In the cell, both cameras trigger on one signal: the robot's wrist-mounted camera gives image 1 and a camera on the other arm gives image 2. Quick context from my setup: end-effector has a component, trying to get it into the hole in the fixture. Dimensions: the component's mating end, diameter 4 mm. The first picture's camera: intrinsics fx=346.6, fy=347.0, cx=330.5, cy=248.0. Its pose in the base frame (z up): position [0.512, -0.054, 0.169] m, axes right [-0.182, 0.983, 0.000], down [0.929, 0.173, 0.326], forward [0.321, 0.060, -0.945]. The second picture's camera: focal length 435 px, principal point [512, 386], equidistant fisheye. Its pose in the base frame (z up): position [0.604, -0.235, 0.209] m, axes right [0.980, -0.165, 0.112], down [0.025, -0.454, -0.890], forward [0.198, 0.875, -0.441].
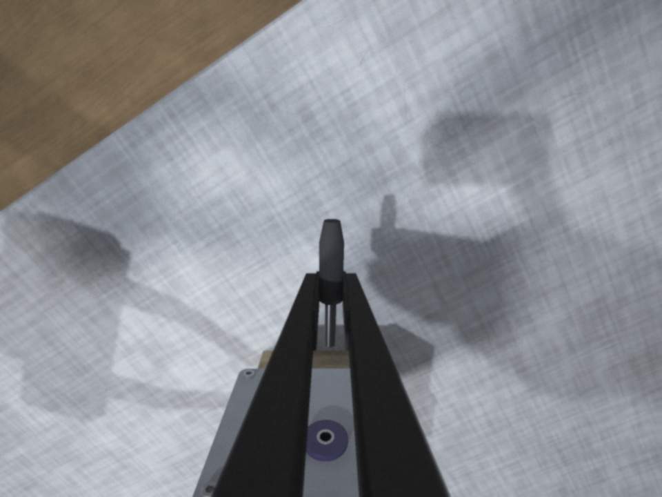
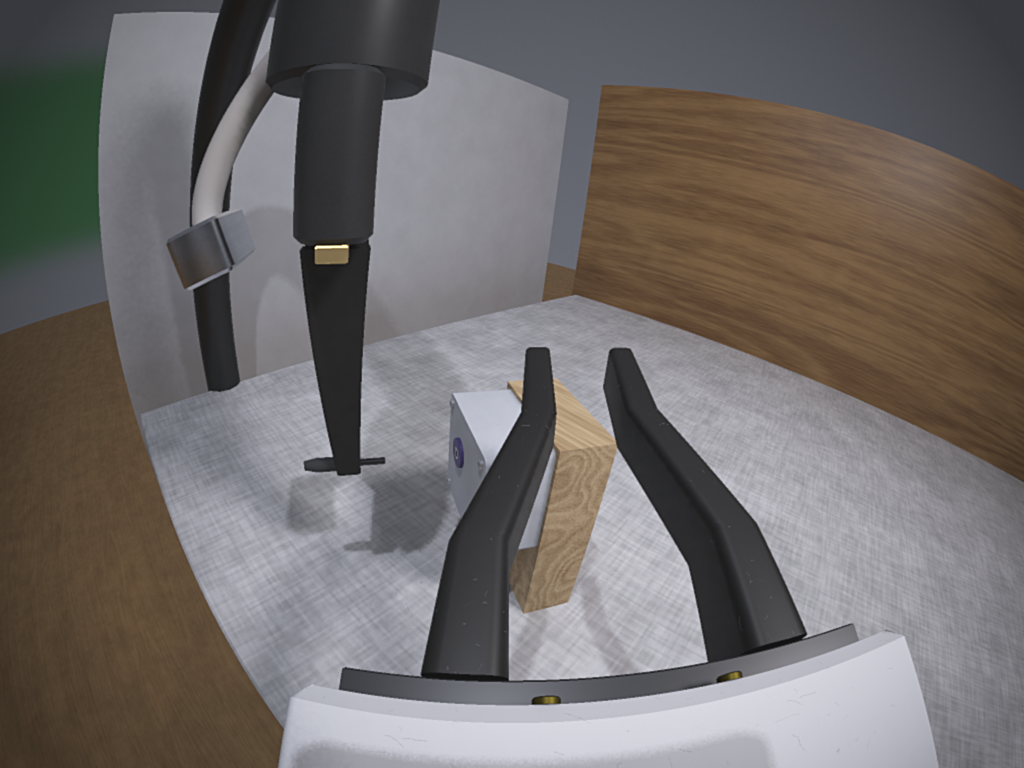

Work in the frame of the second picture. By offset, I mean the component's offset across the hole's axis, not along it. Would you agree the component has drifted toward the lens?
No

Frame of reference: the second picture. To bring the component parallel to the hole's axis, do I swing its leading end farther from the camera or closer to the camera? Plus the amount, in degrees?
0°

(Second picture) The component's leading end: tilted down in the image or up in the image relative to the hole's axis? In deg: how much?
0°

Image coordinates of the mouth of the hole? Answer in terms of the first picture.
[325, 436]

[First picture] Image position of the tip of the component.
[330, 345]

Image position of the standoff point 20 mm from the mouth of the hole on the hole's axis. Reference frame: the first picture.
[325, 394]

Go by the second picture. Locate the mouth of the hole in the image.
[456, 452]

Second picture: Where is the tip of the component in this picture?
[385, 460]

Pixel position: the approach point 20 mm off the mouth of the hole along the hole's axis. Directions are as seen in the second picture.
[421, 456]

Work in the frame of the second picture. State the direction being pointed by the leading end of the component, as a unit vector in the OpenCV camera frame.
[0.94, -0.05, 0.34]

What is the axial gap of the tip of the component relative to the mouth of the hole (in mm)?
40 mm

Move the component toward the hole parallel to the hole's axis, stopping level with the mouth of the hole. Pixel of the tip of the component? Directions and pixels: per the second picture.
[455, 454]

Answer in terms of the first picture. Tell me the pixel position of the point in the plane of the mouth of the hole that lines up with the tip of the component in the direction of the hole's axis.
[329, 432]
